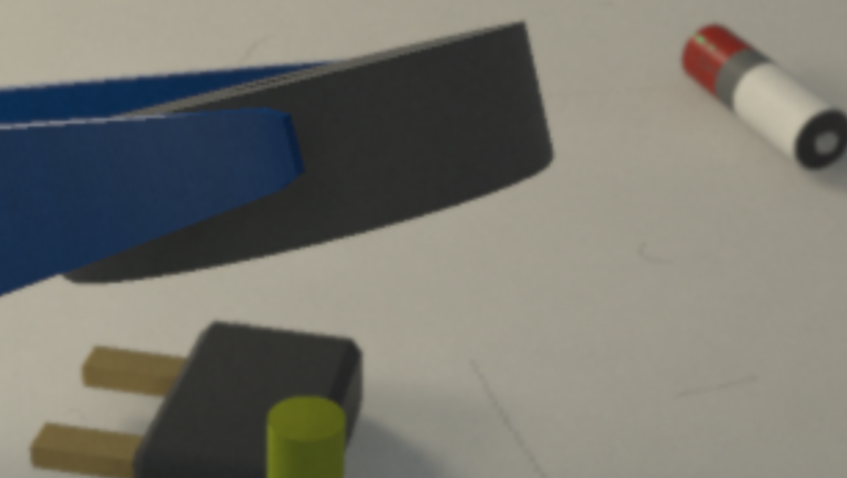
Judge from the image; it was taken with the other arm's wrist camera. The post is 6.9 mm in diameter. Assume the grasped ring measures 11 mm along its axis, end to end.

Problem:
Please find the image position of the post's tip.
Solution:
[306, 418]
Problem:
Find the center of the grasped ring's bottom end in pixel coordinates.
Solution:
[309, 216]
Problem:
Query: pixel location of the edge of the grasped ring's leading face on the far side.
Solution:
[329, 188]
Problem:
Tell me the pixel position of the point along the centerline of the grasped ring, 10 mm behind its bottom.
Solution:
[279, 96]
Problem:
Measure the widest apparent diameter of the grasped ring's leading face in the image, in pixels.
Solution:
504 px
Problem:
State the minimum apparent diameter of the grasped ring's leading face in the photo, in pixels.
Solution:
53 px
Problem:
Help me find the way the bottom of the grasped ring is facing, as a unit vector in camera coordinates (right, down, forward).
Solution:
[0.23, 0.96, 0.17]
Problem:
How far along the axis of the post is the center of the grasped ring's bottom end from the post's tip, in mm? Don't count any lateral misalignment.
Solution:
20.0 mm
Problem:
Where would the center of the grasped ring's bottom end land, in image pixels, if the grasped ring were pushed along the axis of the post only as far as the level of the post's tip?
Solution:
[308, 415]
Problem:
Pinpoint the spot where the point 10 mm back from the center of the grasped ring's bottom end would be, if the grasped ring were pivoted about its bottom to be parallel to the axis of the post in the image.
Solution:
[309, 104]
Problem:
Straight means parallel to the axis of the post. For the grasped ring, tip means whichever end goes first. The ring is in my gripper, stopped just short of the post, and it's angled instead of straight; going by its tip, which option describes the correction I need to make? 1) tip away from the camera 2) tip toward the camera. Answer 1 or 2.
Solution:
1
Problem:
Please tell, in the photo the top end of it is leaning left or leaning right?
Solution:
left
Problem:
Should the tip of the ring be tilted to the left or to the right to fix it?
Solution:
The tip should be tilted to the left.
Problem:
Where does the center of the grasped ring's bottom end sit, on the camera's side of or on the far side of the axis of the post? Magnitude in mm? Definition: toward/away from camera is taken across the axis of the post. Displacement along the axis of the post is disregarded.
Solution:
far side, 0.3 mm
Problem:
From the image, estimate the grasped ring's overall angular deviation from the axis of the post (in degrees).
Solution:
26°
